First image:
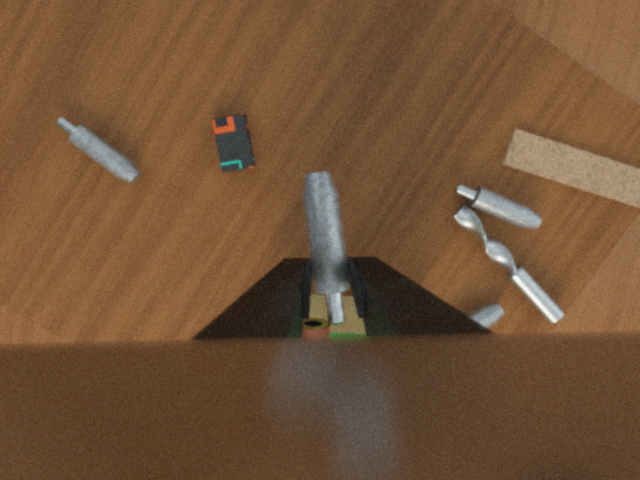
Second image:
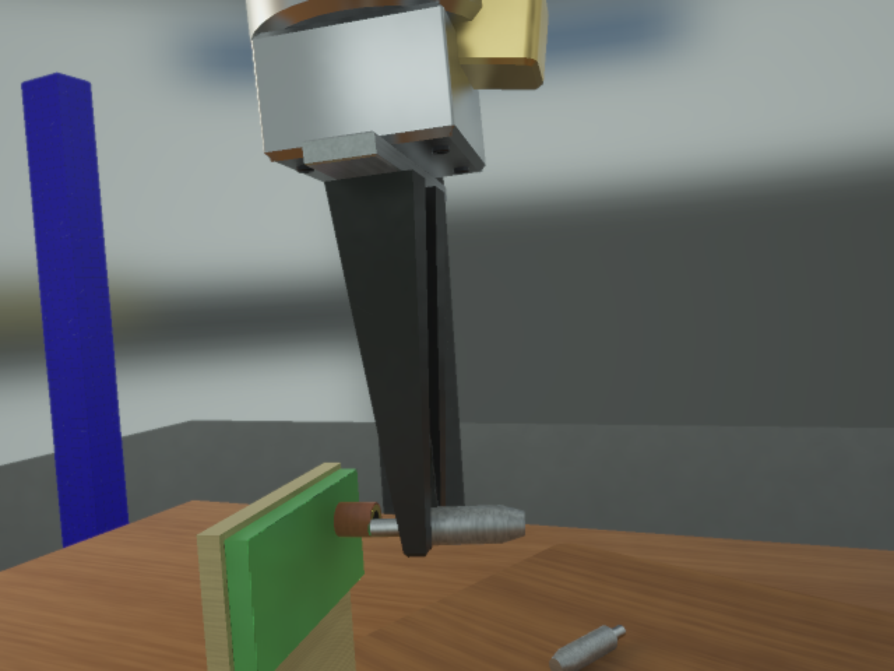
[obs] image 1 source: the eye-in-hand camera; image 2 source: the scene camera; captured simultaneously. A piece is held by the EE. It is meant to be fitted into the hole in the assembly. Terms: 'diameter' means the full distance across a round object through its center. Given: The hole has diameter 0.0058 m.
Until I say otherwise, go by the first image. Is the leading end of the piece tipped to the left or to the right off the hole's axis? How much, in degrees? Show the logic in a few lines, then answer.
Leading end at (336, 322)
30 mm back along its center line: (324, 229)
If it were straight, that would be at (341, 228)
The difference has a component of 16.8 px to the left
At about 3.26 px/mm, that's 16.8 / 3.26 = 5.2 mm
Its back end leans asin(5.2 / 30) = 10° that way, so its leading end points to the right
=> 10° right

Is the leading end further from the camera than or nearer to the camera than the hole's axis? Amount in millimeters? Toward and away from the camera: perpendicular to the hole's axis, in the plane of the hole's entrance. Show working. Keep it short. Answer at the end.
The first image: leading end at (336, 322), hole at (313, 323)
The second image: leading end at (369, 528), hole at (375, 519)
Let g be the gap along the axis, d the offset away from the first image's camera, and s the offset to the right in the first image
s ≈ 7.5 mm
In the first image it looks 0.6 mm out along the axis: 0.94 g + 0.34 d - 0.01 s = 0.6
In the second image it looks 2.6 mm across the axis (down is positive): 0.96 d + 0.27 s = 2.6
Solving: g = 0.5 mm, d = 0.6 mm
=> 0.6 mm further
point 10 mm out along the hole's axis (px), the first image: (314, 292)
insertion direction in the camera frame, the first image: [-0.04, 0.99, 0.13]
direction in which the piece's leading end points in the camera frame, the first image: [0.13, 0.98, 0.12]
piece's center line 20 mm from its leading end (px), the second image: (434, 526)
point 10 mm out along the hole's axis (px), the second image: (406, 520)
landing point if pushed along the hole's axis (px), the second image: (367, 528)
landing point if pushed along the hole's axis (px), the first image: (336, 324)

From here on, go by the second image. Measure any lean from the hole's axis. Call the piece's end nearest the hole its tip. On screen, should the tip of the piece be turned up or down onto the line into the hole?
up

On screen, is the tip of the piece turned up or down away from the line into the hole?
down
